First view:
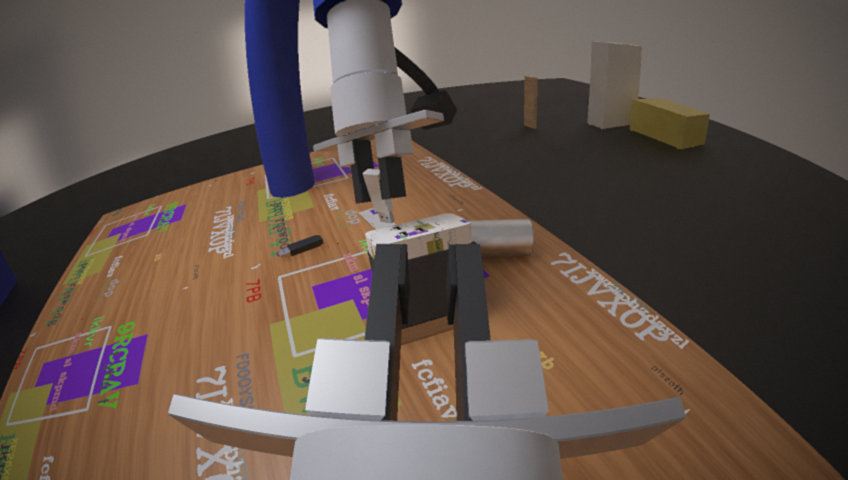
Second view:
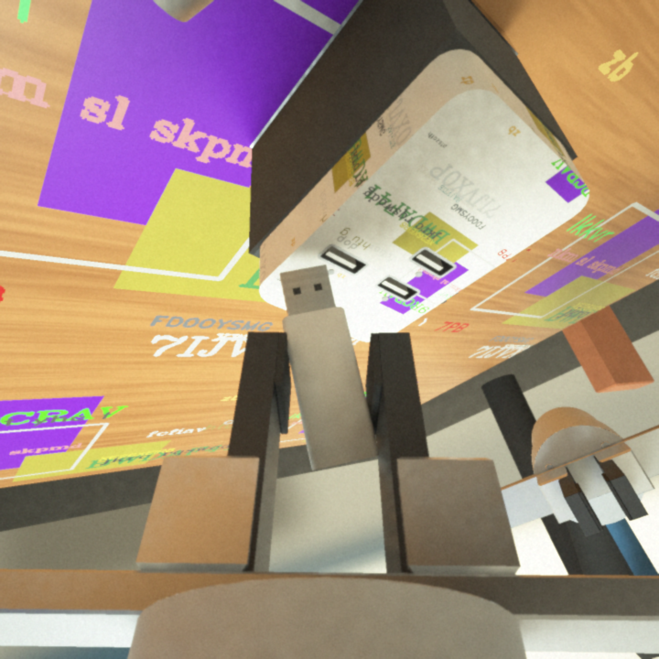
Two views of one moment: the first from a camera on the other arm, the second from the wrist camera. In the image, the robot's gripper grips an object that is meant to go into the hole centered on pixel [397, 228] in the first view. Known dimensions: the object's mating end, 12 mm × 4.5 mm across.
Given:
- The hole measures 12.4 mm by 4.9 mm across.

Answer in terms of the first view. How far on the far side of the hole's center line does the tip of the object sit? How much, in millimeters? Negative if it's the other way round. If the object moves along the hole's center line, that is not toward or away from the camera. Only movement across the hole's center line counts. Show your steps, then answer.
The first view: leading end at (387, 221), hole at (397, 228)
The second view: leading end at (302, 271), hole at (343, 260)
Let g be the gap along the axis, d the offset away from the first view's camera, and s the offset to the right in the first view
s ≈ -6.8 mm
In the first view it looks 7.3 mm out along the axis: 0.97 g + 0.24 d = 7.3
In the second view it looks 1.4 mm out along the axis: 0.74 g - 0.56 d - 0.37 s = 1.4
Solving: g = 5.3 mm, d = 9.0 mm
=> 9.0
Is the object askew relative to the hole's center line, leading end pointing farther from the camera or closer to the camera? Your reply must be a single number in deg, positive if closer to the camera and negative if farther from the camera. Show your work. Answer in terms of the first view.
If it were straight, the object would be seen about 77° from end-on
It's seen about 58° from end-on
Its back end leans 77 - 58 = 19° closer to the camera, so its leading end points farther from the camera
=> -19
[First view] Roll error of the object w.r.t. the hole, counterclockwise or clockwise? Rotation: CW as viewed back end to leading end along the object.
Counterclockwise
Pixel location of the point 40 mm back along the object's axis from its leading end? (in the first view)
(375, 180)
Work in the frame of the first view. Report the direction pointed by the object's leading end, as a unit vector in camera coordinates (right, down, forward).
[0.20, 0.78, 0.60]
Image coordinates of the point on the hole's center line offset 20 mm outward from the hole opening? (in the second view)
(351, 322)
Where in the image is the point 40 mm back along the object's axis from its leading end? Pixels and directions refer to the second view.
(337, 429)
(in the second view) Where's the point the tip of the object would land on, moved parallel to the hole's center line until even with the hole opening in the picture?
(301, 256)
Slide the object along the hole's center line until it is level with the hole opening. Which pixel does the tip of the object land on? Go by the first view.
(388, 227)
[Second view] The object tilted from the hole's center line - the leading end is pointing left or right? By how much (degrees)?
Left, 7 deg
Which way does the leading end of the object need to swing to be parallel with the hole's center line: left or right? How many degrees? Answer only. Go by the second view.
Right, 7 deg
